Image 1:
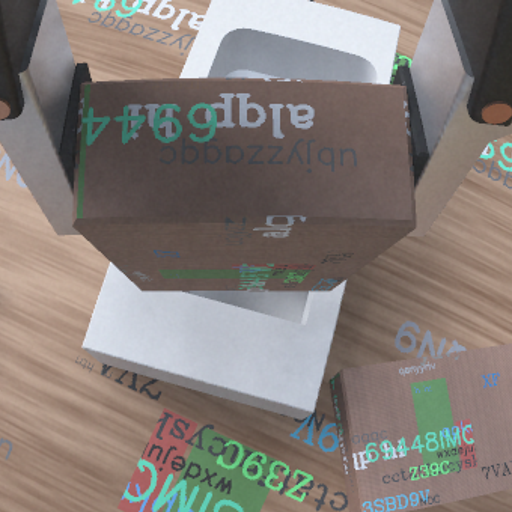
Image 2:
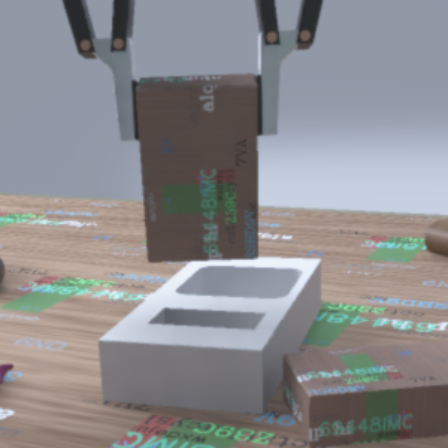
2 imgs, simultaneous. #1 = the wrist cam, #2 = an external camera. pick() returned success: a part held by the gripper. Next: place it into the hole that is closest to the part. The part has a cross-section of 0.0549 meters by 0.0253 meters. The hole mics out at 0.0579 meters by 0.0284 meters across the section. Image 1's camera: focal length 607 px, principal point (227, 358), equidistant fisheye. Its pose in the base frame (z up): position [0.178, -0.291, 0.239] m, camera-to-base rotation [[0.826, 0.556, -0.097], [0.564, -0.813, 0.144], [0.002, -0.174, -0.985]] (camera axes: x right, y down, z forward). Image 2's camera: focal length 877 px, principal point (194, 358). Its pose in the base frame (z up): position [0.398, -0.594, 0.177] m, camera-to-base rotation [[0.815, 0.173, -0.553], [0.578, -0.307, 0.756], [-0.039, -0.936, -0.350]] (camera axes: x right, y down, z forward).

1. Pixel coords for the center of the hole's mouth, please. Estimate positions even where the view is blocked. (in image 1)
(236, 266)
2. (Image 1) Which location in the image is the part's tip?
(236, 248)
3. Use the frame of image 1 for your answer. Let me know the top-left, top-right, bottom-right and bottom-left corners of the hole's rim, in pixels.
(171, 212), (324, 252), (305, 325), (147, 282)
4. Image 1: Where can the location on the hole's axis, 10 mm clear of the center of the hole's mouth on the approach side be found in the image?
(237, 257)
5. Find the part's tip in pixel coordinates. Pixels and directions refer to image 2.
(203, 251)
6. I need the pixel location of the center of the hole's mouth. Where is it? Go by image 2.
(207, 318)
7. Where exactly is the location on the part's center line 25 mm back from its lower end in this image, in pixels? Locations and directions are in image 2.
(201, 205)
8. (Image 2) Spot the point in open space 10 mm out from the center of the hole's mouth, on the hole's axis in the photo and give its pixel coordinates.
(206, 300)
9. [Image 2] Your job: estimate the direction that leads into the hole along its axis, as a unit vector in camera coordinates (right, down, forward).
[0.04, 0.94, 0.35]
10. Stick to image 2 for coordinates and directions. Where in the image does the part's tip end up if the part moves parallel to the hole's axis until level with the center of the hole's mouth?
(205, 322)
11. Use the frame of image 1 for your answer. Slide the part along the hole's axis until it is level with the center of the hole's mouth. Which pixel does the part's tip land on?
(234, 285)
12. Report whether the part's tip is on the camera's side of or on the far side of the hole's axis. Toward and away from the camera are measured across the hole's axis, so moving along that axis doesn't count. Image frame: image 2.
Camera's side
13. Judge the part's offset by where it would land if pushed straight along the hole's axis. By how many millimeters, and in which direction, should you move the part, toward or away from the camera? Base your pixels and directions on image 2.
7.1 mm away from the camera
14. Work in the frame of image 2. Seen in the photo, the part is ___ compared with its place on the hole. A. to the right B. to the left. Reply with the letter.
B
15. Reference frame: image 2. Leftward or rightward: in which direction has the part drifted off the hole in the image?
Leftward
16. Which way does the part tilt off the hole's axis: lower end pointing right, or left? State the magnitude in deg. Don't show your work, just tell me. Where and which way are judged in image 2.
0.0°
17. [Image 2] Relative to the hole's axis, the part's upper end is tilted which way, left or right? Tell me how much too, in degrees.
0.0°
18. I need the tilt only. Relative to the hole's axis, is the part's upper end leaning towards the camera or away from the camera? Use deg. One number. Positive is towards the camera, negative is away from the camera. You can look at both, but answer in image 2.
+9.1
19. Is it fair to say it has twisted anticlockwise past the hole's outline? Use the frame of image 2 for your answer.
Yes
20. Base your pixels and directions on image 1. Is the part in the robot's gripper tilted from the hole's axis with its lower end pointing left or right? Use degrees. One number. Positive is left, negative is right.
+0.6
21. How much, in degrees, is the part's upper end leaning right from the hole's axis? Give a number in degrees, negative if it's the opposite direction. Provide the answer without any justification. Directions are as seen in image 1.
+0.6
